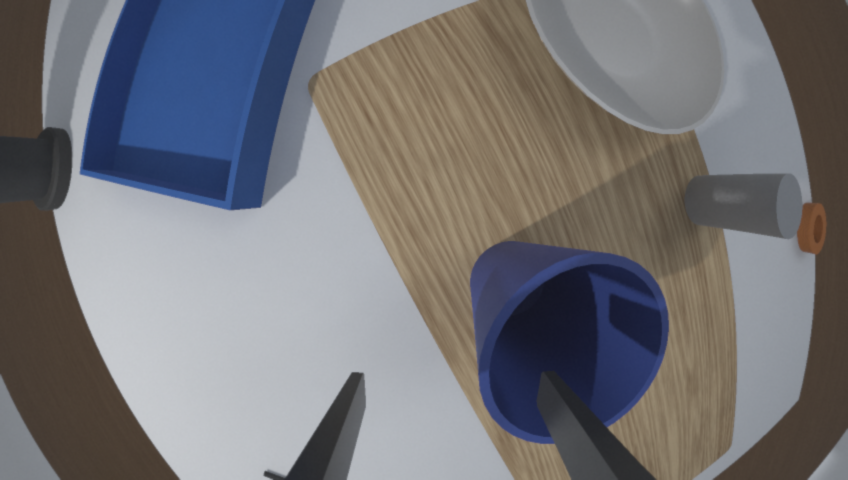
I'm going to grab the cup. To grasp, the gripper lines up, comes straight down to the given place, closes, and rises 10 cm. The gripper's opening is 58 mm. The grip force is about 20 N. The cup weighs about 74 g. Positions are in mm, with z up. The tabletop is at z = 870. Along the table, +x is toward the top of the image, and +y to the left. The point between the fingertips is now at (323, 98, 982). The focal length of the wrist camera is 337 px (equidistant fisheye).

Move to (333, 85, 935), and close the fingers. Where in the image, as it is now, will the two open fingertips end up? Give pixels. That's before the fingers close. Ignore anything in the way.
(410, 314) and (536, 313)

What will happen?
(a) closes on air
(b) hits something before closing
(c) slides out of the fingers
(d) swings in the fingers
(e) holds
e
